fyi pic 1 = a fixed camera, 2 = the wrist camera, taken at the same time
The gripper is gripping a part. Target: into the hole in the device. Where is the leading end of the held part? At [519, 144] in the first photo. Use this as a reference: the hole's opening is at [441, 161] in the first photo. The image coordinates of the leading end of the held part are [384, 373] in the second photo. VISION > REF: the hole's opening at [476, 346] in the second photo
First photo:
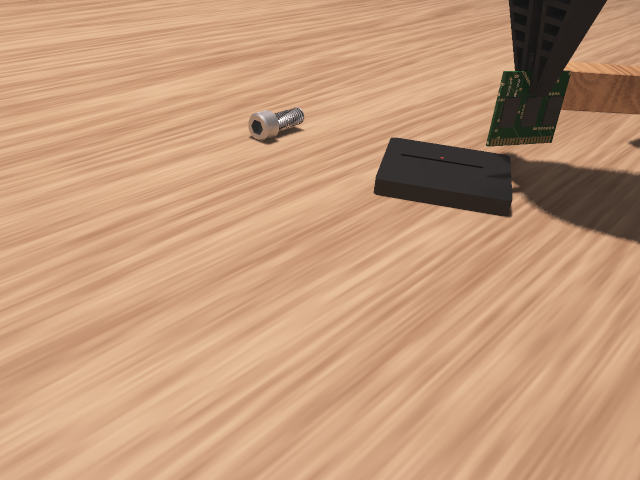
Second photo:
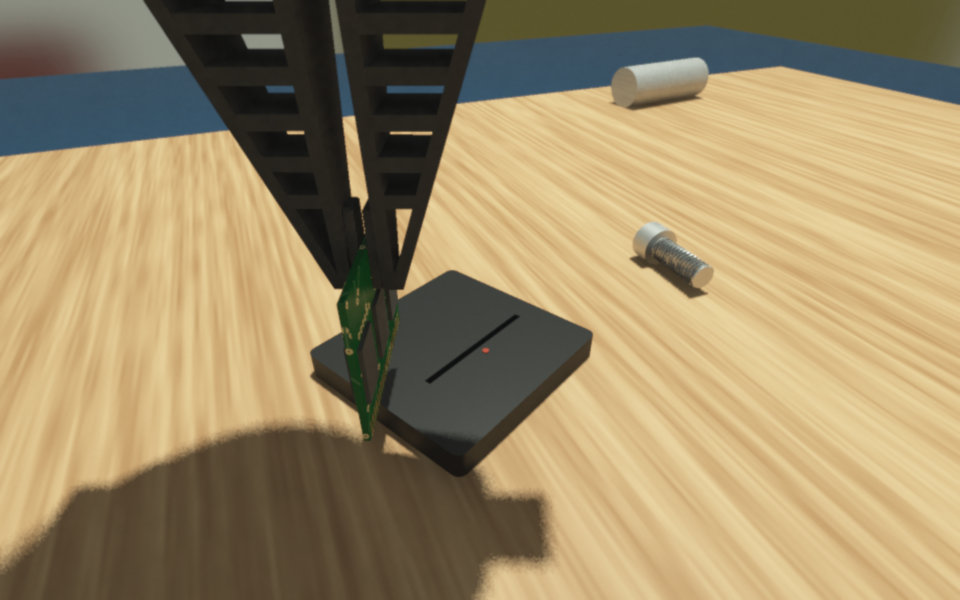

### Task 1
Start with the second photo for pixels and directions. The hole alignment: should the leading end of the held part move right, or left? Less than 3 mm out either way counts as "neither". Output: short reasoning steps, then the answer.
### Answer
Leading end at [384, 373], hole at [476, 346]
Gap along the axis ≈ 14.9 mm
Pushed straight in, it lands at [390, 415]
Its miss has a component of 90.0 px left
Scale that way ≈ 3.5 px/mm
Offset = 90.0 / 3.5 = 25.7 mm
=> Right
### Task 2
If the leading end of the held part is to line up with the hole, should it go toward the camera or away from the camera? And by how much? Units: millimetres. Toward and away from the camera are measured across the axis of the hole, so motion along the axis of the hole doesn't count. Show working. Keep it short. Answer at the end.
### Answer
The second photo: leading end at [384, 373], hole at [476, 346]
The first photo: leading end at [519, 144], hole at [441, 161]
Let g be the gap along the axis, d the offset away from the second photo's camera, and s the offset to the right in the second photo
s ≈ -25.7 mm
In the second photo it looks -6.5 mm out along the axis: 0.78 g + 0.63 d + 0.06 s = -6.5
In the first photo it looks 14.4 mm out along the axis: 0.94 g - 0.26 d + 0.24 s = 14.4
Solving: g = 14.7 mm, d = -26.0 mm
=> Away, 26.0 mm
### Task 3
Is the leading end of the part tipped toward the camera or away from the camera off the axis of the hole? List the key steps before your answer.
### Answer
If it were straight, the part would be seen about 49° from end-on
It's seen about 47° from end-on
Its back end leans 49 - 47 = 2° toward the camera, so its leading end points away from the camera
=> Away
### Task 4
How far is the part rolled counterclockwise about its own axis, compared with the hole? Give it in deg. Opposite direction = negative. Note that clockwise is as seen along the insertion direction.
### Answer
39
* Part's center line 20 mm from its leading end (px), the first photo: [529, 105]
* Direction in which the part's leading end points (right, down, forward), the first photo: [-0.12, 0.89, 0.45]
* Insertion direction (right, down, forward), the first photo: [-0.09, 0.88, 0.47]
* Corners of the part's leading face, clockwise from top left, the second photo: [393, 321], [399, 321], [371, 440], [364, 440]
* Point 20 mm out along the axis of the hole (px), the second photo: [475, 292]
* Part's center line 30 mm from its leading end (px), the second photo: [369, 272]
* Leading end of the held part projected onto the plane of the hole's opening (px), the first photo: [513, 171]
